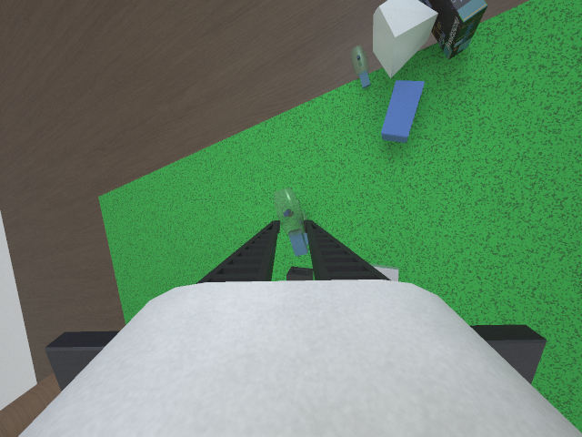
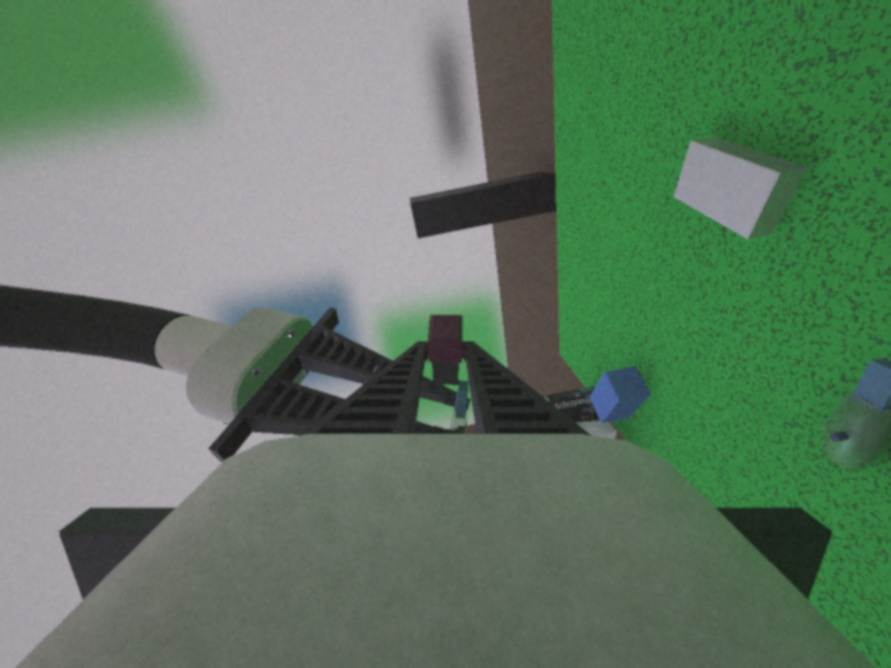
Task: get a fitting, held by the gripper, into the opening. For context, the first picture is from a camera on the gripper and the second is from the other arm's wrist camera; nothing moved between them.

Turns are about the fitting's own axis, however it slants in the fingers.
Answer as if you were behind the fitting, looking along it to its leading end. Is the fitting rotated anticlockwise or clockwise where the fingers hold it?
clockwise
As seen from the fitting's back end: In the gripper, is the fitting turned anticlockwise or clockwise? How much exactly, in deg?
12.9 deg clockwise
